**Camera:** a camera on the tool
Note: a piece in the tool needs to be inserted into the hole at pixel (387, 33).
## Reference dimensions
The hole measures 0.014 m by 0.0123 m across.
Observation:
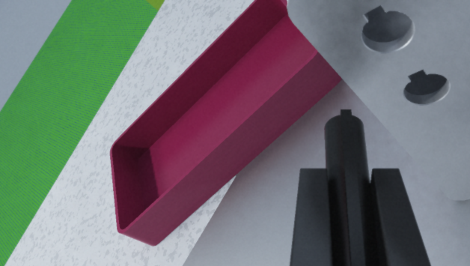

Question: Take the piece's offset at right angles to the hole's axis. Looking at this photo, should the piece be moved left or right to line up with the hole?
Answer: It should be moved right.
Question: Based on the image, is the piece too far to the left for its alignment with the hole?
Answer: Yes
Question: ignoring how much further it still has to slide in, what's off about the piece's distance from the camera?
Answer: it's too far
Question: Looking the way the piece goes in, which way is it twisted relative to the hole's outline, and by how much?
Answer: Clockwise, 35°
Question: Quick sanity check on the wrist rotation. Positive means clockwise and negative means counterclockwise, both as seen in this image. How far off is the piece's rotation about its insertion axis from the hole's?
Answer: 35°
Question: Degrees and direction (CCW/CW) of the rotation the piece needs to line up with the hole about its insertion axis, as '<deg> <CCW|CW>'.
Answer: 35 CCW
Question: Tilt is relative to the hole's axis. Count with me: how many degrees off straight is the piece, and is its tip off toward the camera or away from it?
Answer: 6 degrees, away from the camera.
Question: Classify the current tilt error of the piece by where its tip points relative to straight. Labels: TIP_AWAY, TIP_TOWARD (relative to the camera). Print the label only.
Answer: TIP_AWAY
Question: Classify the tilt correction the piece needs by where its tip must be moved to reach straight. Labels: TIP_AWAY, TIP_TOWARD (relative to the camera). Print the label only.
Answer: TIP_TOWARD
